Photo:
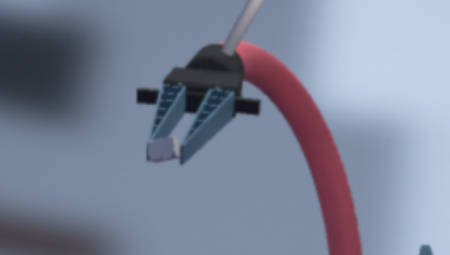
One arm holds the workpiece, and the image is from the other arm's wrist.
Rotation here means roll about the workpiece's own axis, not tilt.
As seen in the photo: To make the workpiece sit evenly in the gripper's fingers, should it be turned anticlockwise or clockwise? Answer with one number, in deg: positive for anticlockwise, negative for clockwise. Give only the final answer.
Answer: -18.1
